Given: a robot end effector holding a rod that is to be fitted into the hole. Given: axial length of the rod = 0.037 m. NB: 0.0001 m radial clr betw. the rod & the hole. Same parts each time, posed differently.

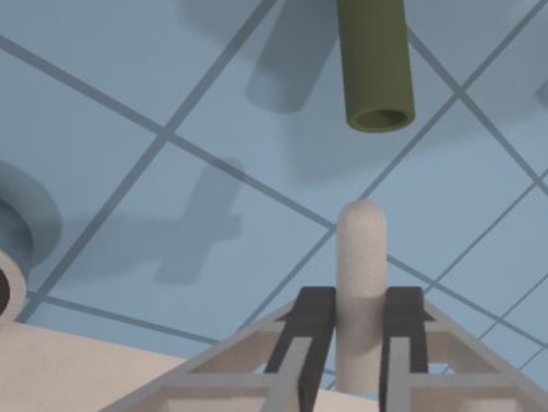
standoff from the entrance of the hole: 16.0 mm

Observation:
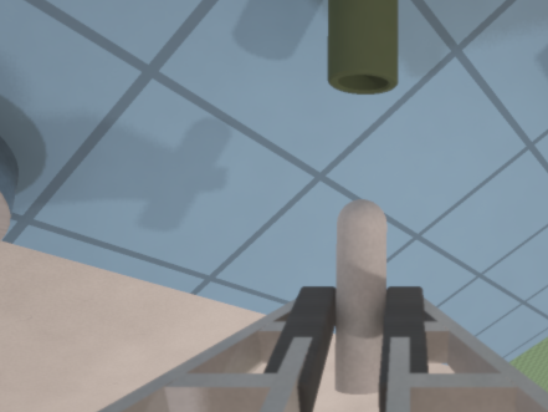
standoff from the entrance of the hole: 23.5 mm

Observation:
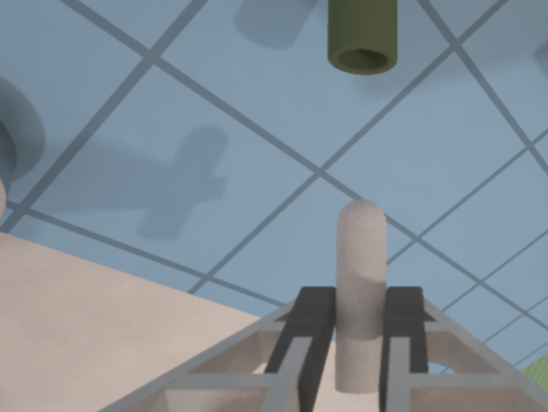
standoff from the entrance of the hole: 28.3 mm

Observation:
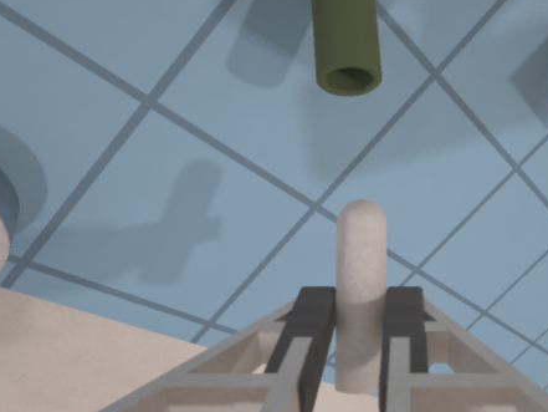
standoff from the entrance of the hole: 27.4 mm
